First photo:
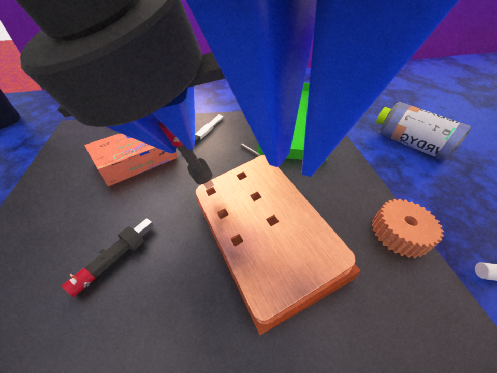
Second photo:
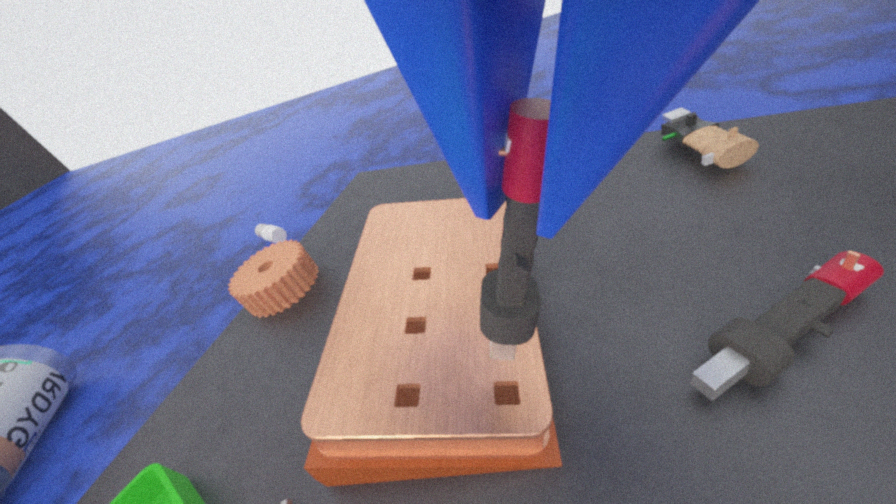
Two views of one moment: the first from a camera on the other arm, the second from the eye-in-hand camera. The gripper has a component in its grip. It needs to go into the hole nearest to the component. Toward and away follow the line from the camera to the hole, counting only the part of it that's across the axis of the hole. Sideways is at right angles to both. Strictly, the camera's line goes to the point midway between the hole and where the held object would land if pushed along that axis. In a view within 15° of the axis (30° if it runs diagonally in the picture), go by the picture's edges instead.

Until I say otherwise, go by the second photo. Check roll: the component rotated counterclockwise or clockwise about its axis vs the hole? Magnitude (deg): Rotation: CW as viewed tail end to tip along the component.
2° clockwise

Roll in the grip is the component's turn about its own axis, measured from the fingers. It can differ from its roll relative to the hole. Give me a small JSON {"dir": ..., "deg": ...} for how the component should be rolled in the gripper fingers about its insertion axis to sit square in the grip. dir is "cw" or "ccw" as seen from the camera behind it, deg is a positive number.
{"dir": "cw", "deg": 25}

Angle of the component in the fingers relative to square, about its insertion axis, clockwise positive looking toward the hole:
-25°

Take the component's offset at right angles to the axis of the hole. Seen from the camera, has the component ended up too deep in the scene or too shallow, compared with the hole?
Too deep

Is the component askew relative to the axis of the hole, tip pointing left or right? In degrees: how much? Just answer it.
6° left

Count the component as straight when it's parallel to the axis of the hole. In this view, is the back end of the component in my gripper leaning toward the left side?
No

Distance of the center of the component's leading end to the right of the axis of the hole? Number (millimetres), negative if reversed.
-1.6

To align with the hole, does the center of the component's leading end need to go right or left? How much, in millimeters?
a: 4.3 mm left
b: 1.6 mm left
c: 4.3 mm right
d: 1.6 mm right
d

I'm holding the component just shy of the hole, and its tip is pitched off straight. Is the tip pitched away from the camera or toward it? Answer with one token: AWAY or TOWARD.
TOWARD

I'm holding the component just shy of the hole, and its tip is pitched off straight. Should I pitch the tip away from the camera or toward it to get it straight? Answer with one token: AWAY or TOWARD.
AWAY
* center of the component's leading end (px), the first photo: (209, 184)
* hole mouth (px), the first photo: (210, 191)
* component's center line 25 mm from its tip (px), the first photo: (198, 169)
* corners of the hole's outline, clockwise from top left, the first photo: (205, 190), (213, 186), (216, 192), (208, 196)
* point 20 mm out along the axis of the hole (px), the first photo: (205, 179)
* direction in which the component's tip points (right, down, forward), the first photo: [0.23, 0.53, 0.82]
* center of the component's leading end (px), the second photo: (501, 350)
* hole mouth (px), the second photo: (506, 392)
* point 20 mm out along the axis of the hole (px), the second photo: (506, 361)
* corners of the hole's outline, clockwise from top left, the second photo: (493, 381), (518, 380), (521, 404), (494, 405)
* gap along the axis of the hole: 16.7 mm
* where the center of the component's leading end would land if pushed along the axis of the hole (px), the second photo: (502, 376)
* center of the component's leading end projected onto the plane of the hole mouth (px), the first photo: (214, 194)

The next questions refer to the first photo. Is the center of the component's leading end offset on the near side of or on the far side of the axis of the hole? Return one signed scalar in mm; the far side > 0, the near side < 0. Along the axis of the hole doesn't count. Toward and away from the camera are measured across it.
-6.1

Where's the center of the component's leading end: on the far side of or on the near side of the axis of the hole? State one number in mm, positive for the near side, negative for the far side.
6.1
